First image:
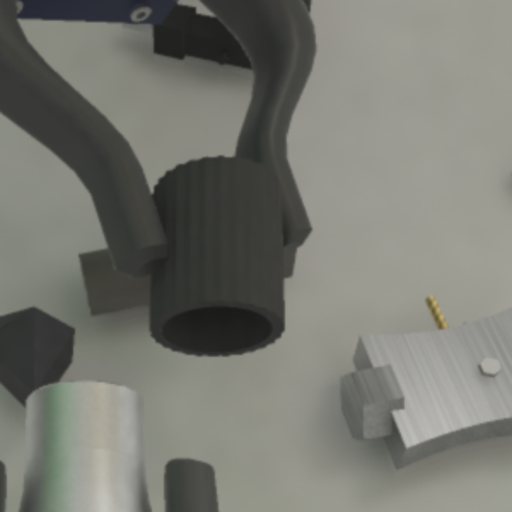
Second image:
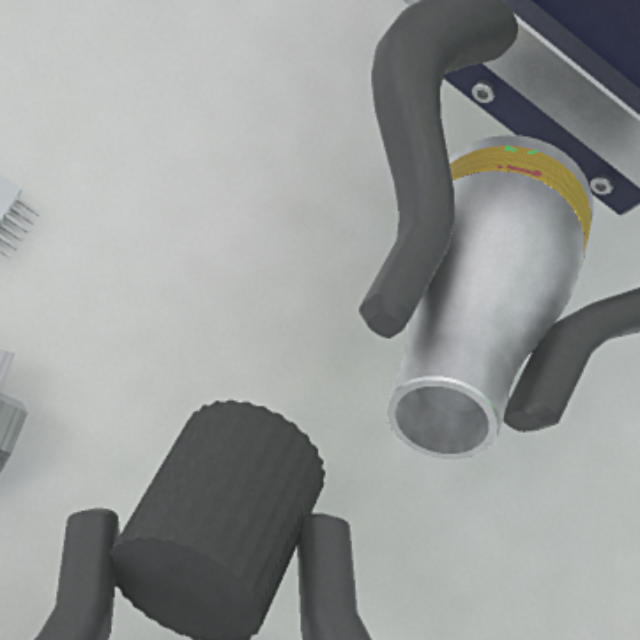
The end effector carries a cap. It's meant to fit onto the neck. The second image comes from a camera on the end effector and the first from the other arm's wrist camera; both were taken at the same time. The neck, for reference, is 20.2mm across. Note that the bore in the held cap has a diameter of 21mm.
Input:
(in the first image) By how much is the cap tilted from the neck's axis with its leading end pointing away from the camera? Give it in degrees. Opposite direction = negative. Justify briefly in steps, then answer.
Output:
Leading end at (216, 330)
20 mm back along its center line: (216, 238)
If it were straight, that would be at (212, 239)
The difference has a component of 0.7 px towards the camera
At about 2.68 px/mm, that's 0.7 / 2.68 = 0.3 mm
Its tail end leans asin(0.3 / 20) = 1° that way, so its leading end points away from the camera
Final answer: 1
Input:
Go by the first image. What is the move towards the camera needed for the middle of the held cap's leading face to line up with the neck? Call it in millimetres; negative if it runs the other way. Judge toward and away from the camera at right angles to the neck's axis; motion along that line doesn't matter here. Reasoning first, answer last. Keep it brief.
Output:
The first image: leading end at (216, 330), neck at (85, 401)
The second image: leading end at (253, 457), neck at (441, 421)
Let g be the gap along the axis, d the offset away from the first image's camera, and s the offset to the right in the first image
s ≈ 24.0 mm
In the first image it looks 13.6 mm out along the axis: 0.93 g - 0.36 d + 0.03 s = 13.6
In the second image it looks 14.4 mm out along the axis: 0.72 g + 0.59 d - 0.35 s = 14.4
Solving: g = 19.6 mm, d = 14.8 mm
Final answer: 14.8
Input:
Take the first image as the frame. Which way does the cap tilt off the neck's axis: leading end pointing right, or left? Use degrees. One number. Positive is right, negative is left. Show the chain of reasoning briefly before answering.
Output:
Leading end at (216, 330)
20 mm back along its center line: (216, 238)
If it were straight, that would be at (212, 239)
The difference has a component of 4.1 px right
At about 5.08 px/mm, that's 4.1 / 5.08 = 0.8 mm
Its tail end leans asin(0.8 / 20) = 2° that way, so its leading end points left
Final answer: -2
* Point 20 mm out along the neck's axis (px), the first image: (85, 296)
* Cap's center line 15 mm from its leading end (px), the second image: (220, 521)
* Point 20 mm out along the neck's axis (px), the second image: (414, 506)
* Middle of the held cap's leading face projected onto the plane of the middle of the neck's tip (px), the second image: (288, 380)
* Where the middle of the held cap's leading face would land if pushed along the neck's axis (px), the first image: (221, 426)
